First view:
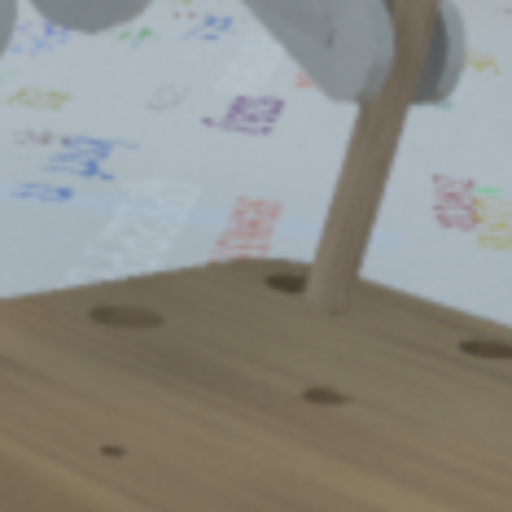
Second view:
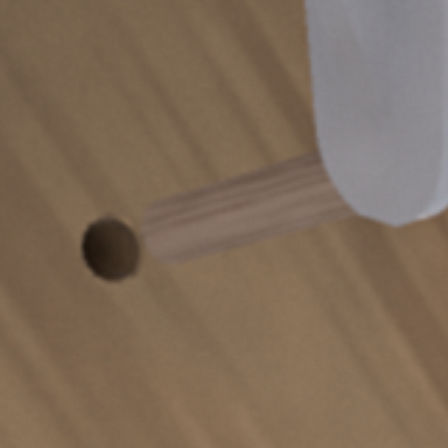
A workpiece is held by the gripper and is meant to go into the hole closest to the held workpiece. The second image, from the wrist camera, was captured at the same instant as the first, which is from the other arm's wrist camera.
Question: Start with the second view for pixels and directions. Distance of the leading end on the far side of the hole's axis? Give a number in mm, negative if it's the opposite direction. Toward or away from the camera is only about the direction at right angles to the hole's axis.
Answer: -1.6
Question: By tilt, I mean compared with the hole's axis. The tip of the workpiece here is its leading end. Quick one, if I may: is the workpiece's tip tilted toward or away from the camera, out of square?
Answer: Toward
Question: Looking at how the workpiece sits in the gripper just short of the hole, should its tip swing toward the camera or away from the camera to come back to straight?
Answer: Its tip should swing 11° away from the camera.
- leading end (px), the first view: [324, 306]
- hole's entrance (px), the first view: [324, 395]
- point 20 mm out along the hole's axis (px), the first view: [346, 227]
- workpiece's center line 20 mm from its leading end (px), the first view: [375, 137]
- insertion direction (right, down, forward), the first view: [-0.09, 0.98, 0.19]
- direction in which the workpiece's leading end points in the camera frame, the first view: [-0.27, 0.96, 0.11]
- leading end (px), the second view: [164, 233]
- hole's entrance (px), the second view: [113, 248]
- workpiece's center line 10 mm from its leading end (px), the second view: [251, 207]
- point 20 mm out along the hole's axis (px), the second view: [243, 209]
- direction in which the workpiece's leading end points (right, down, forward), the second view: [-0.81, 0.19, 0.55]
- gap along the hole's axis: 10.8 mm
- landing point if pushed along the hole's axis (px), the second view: [97, 253]
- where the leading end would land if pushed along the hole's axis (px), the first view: [312, 396]
